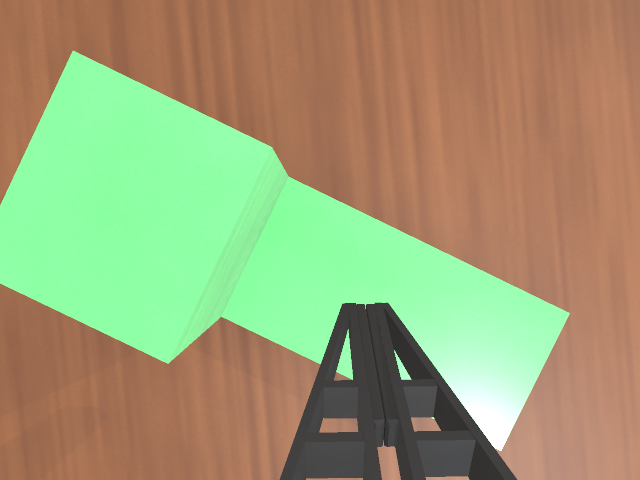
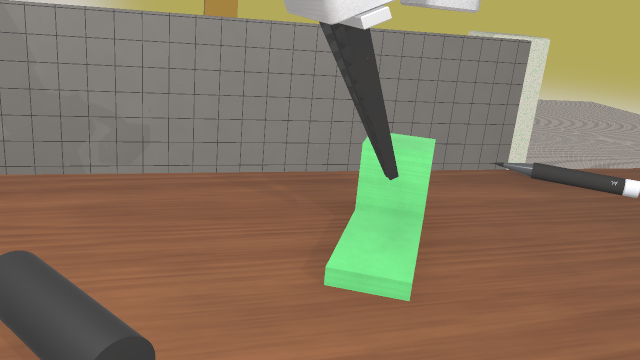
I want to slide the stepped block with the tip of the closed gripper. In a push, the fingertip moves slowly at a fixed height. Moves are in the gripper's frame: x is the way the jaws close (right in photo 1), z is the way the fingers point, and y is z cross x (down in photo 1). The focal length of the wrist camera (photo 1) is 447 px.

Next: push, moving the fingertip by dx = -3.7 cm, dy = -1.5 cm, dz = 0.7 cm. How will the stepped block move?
It slides along with almost no turn.

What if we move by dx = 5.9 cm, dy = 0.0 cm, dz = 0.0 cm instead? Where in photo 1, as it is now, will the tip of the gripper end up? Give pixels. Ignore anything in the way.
[629, 310]

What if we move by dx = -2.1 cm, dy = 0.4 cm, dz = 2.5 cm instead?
[281, 271]

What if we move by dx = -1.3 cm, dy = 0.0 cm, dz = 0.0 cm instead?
[306, 315]
